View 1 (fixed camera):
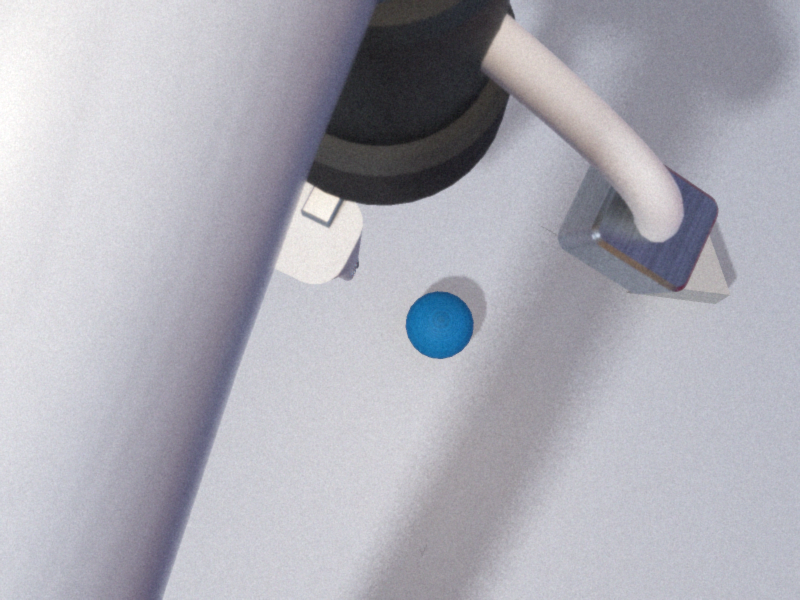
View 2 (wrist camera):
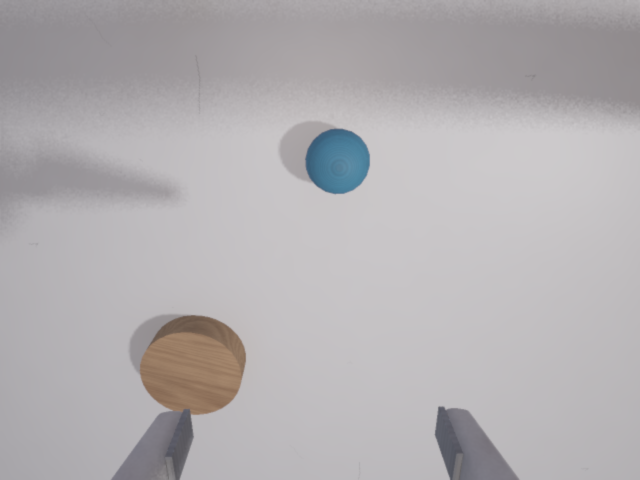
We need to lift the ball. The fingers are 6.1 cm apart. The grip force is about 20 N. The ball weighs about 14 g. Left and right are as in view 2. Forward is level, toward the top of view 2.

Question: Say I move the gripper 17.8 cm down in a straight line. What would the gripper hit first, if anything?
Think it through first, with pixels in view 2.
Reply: Path of the gripper's tip: (314, 421) to (313, 212)
Height above the table: 16.5 cm to -1.3 cm
After 16.6 cm, a finger hits the table at (364, 224).
Answer: The table
